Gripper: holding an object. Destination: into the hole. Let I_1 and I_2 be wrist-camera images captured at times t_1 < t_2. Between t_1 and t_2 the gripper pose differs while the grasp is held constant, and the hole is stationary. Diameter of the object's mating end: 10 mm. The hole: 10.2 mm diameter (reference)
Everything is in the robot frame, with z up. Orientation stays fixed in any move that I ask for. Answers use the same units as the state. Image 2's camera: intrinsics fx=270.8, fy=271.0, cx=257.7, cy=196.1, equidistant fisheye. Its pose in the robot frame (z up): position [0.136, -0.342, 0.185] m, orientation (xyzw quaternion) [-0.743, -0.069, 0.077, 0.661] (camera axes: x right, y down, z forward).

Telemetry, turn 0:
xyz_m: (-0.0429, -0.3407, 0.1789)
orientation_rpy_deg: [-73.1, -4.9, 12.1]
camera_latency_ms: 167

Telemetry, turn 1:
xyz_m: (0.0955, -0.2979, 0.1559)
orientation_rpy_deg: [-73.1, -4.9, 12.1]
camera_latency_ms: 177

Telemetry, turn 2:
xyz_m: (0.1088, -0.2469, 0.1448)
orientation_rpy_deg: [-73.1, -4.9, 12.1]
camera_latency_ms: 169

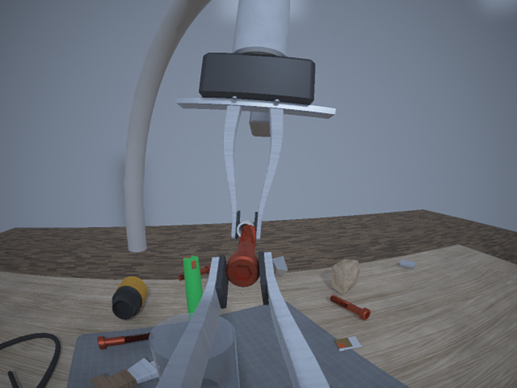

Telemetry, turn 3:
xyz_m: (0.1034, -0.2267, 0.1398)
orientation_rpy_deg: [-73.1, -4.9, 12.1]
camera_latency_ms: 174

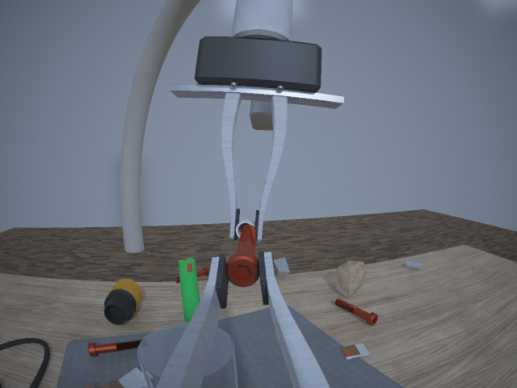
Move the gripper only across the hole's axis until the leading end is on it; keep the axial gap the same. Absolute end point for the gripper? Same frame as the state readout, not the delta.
(0.1009, -0.2272, 0.1405)

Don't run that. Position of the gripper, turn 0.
(-0.0429, -0.3407, 0.1789)

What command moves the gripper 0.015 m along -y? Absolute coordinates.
(0.1034, -0.2417, 0.1398)

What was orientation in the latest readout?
[-73.1, -4.9, 12.1]
